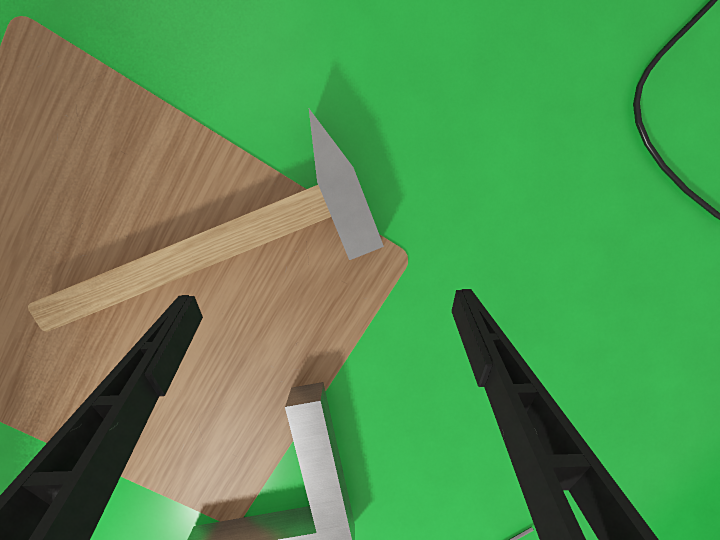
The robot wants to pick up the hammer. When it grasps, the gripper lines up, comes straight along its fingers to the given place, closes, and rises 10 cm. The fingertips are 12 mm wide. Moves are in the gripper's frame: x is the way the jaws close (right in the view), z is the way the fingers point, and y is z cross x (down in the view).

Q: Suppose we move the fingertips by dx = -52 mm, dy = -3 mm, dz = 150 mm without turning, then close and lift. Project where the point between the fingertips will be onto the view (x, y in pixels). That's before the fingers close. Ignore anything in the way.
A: (267, 164)

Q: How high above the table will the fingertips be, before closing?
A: 13 mm

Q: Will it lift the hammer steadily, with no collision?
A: No.
